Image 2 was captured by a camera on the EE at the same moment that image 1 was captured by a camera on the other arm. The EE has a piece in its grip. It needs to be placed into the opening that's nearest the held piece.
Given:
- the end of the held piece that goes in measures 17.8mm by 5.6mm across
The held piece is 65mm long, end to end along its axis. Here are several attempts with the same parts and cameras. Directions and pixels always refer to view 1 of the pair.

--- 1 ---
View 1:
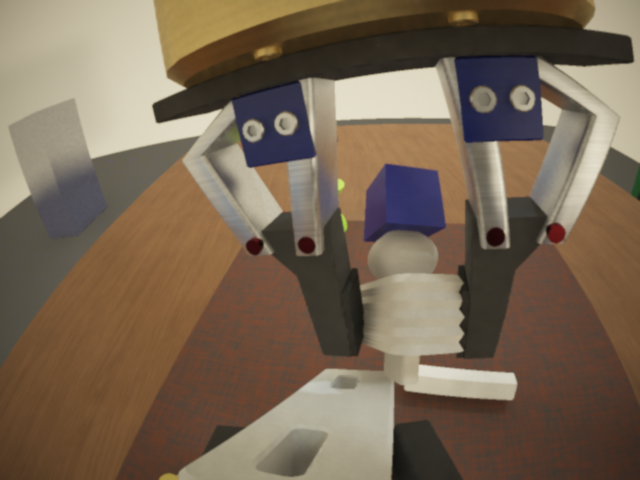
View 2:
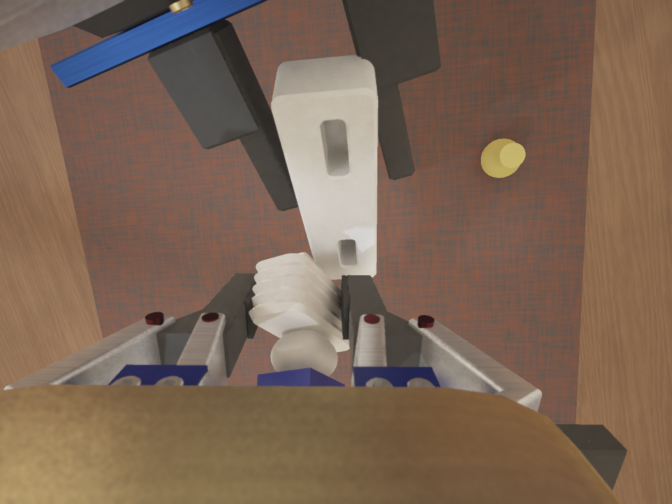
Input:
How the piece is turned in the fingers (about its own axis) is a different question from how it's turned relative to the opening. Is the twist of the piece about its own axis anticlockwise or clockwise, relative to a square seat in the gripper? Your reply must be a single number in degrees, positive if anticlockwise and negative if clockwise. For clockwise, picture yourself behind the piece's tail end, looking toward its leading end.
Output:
+27
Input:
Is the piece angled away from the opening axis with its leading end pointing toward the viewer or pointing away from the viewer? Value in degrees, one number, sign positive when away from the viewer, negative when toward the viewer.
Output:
0
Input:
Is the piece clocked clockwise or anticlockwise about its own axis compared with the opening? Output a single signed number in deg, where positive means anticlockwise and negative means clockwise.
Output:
+20
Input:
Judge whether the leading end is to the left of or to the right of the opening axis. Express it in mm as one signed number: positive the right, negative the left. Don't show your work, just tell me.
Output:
+16.3
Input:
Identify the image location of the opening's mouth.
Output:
[346, 381]
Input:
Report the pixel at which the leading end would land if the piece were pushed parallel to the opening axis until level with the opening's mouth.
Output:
[399, 379]

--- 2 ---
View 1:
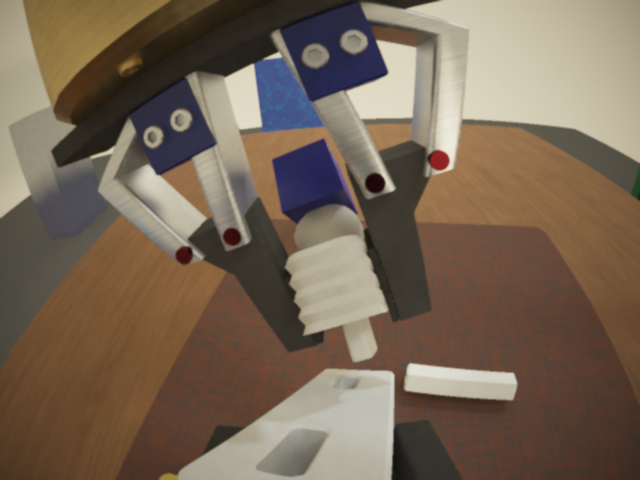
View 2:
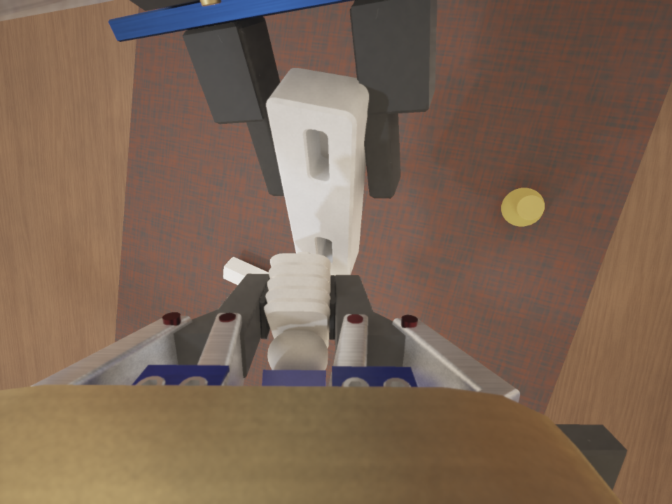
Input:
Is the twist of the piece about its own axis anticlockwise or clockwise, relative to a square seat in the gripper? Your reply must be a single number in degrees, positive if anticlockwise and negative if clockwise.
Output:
0
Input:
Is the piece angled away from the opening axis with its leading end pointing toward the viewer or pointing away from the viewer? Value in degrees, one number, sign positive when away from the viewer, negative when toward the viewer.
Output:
-1
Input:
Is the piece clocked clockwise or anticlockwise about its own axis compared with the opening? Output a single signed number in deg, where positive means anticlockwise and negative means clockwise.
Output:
-2
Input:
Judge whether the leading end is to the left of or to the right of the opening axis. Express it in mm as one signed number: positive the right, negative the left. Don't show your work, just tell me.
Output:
+5.6
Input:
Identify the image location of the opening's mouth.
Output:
[346, 381]
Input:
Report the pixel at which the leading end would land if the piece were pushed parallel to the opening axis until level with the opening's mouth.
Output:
[365, 382]

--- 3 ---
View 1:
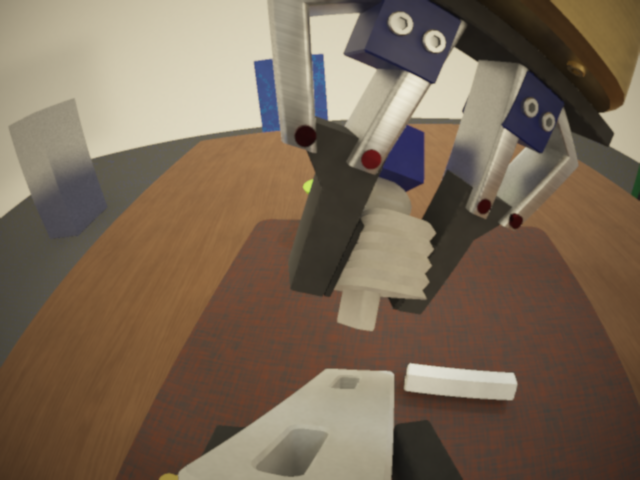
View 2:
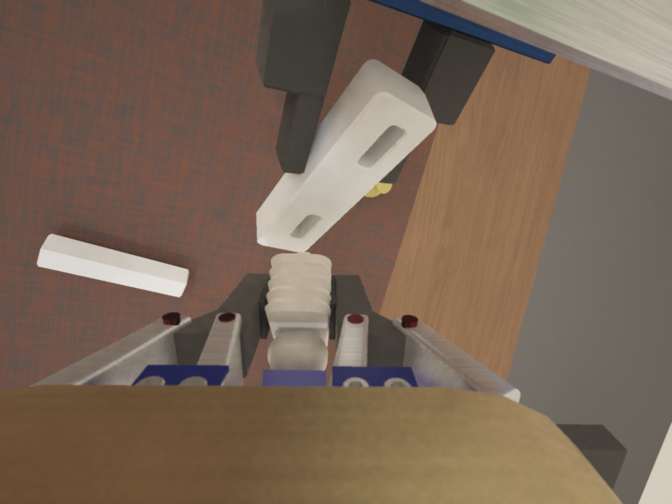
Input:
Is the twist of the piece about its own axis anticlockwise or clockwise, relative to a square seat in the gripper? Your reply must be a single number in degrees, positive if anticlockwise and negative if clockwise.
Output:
-2
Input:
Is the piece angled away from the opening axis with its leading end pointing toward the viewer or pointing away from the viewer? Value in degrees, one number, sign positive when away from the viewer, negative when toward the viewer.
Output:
+1
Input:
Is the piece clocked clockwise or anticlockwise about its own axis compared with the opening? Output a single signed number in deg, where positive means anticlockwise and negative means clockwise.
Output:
+31
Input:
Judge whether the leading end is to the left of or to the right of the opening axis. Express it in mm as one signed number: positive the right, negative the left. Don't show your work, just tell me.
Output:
+1.7
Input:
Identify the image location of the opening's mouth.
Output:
[346, 381]
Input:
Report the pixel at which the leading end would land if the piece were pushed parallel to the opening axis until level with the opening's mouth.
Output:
[352, 380]
